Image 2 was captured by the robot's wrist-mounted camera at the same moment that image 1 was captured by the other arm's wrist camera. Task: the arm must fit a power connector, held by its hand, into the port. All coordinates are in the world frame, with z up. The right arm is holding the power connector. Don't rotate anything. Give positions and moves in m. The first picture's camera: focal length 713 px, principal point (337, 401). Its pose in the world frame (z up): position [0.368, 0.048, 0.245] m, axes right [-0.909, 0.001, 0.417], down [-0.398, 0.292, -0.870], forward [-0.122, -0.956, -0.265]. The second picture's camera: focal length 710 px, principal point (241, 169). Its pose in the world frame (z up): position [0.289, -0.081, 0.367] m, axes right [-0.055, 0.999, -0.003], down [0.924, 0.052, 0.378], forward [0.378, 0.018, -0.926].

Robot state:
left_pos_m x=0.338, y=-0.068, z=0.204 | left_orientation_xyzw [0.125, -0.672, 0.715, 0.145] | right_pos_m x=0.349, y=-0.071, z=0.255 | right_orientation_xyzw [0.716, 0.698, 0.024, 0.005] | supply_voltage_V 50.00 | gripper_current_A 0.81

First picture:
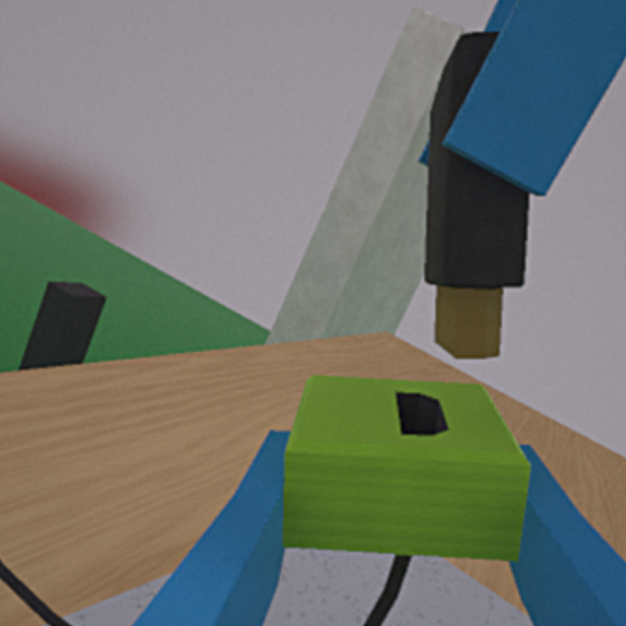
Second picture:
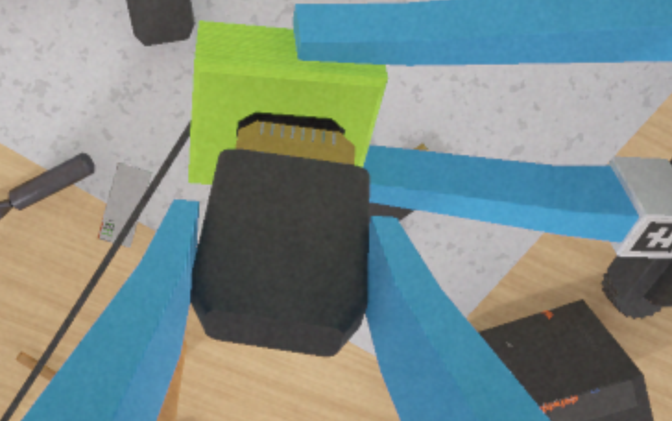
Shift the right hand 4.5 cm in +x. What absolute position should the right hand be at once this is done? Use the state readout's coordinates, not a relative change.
x=0.394, y=-0.071, z=0.255
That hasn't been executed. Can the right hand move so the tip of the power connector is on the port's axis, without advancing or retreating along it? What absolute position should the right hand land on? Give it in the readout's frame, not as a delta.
x=0.355, y=-0.071, z=0.253
